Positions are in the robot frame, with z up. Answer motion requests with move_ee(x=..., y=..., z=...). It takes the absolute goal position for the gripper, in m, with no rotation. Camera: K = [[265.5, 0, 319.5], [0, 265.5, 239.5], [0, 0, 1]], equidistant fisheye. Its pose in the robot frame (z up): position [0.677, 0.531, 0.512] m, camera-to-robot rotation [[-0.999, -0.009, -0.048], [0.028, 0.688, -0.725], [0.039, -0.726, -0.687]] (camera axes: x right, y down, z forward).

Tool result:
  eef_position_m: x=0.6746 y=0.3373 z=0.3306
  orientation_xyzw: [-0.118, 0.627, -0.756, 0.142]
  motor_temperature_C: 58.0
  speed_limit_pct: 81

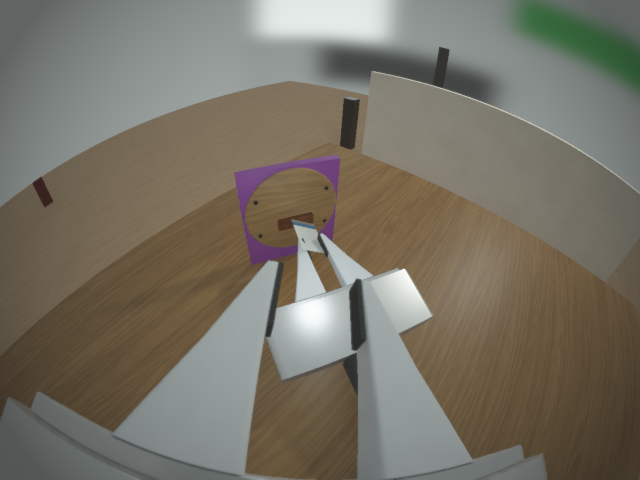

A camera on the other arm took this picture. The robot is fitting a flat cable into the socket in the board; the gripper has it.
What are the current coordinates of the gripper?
x=0.6746 y=0.3373 z=0.3306
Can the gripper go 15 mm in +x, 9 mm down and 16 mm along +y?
move_ee(x=0.6896, y=0.3533, z=0.3216)
